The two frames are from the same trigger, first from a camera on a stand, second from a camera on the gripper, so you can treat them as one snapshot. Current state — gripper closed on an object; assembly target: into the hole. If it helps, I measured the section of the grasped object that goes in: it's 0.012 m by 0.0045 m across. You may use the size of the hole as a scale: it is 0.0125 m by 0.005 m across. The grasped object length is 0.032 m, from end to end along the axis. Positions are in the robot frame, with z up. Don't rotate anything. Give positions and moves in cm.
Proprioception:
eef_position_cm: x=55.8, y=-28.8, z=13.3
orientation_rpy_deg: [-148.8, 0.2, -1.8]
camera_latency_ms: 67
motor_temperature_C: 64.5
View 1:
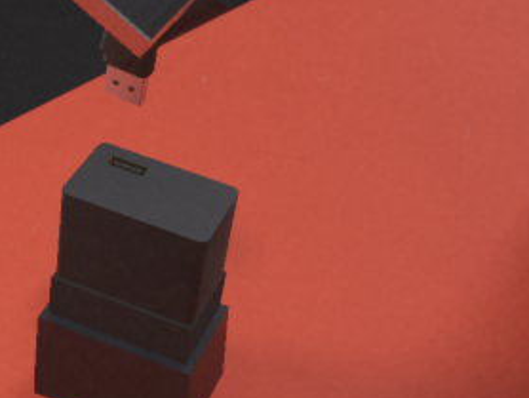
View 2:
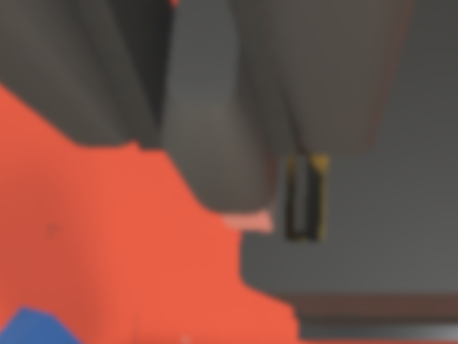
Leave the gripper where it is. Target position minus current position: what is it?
x=0.0, y=0.0, z=0.0
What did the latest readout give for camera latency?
67 ms
